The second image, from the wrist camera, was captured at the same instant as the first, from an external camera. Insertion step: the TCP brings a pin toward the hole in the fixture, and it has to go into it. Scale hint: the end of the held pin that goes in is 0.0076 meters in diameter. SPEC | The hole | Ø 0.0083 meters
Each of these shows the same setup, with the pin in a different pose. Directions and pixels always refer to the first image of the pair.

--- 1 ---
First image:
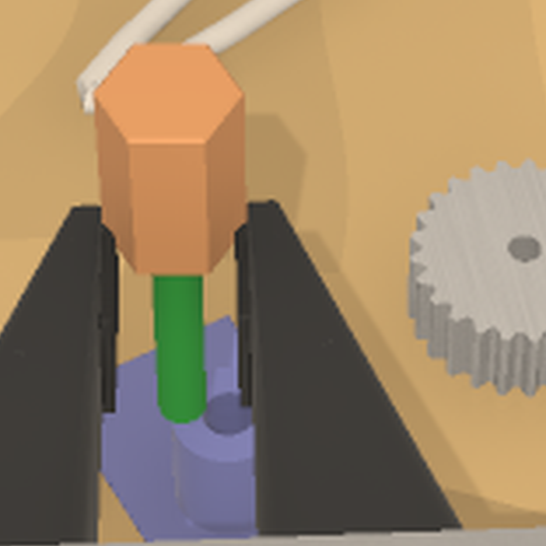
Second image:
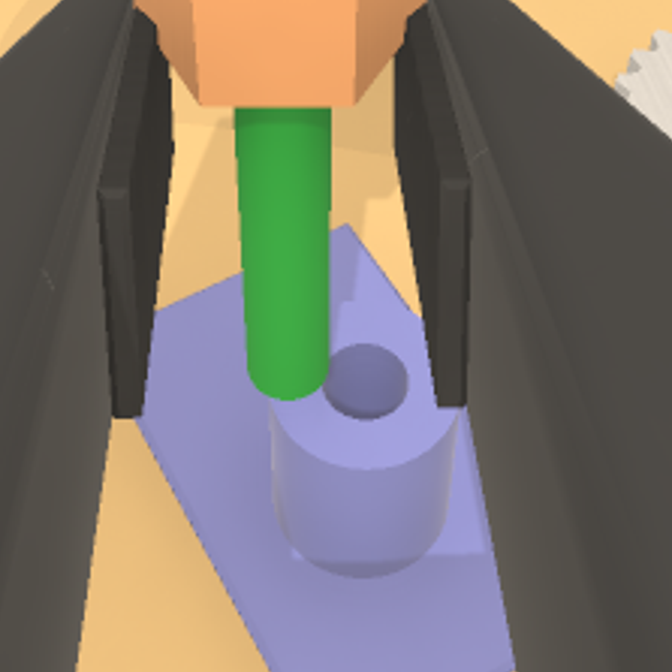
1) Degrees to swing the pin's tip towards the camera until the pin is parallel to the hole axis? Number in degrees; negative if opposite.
0
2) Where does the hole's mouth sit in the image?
(228, 414)

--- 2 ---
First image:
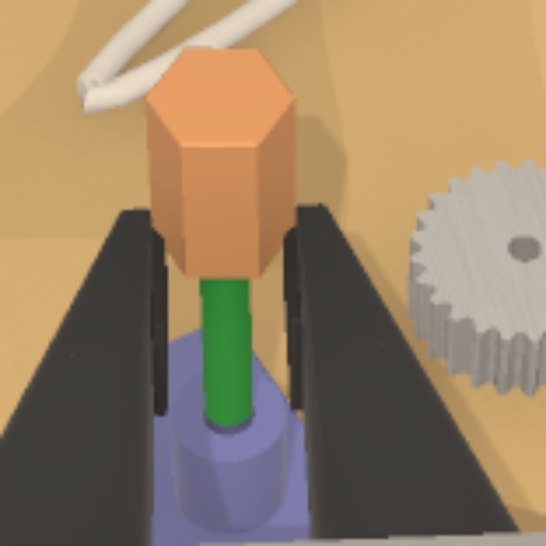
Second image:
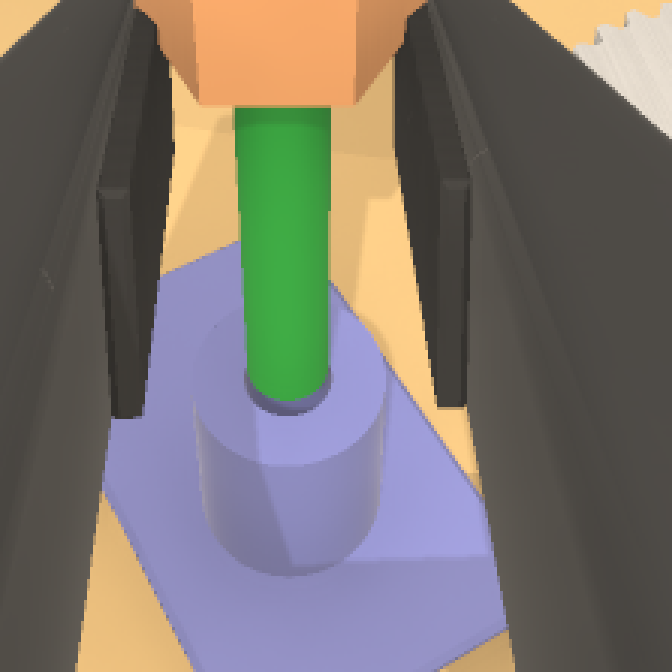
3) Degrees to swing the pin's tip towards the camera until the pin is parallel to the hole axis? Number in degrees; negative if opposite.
0
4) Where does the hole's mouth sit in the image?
(228, 414)
